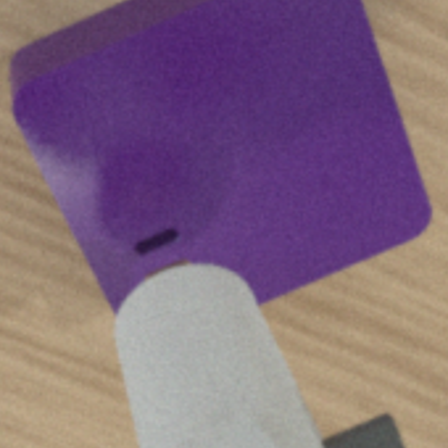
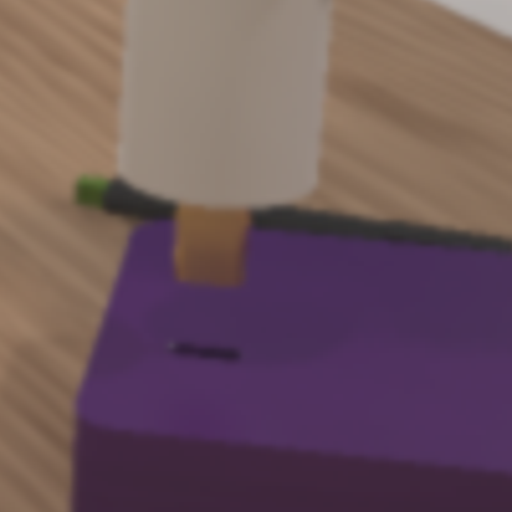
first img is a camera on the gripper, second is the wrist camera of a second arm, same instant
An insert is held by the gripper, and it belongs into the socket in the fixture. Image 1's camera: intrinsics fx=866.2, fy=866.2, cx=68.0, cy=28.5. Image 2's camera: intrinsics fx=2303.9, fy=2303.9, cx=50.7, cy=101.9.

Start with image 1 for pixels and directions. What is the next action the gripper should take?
It's lined up and straight, so slide it straight in.
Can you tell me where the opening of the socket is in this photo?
(157, 242)
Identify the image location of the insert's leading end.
(167, 271)
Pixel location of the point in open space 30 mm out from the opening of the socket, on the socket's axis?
(196, 355)
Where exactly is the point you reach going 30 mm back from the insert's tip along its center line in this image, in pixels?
(212, 400)
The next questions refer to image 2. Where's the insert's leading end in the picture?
(209, 280)
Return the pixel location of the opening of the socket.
(204, 351)
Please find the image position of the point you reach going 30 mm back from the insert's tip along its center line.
(227, 29)
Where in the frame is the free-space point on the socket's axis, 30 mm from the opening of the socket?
(220, 105)
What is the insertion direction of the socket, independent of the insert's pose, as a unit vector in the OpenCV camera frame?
[-0.04, 0.94, 0.34]
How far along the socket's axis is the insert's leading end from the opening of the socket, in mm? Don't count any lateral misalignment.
8.9 mm
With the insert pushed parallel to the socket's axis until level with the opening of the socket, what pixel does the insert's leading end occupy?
(204, 351)
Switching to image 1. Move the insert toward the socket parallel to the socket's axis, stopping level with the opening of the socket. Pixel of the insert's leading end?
(157, 242)
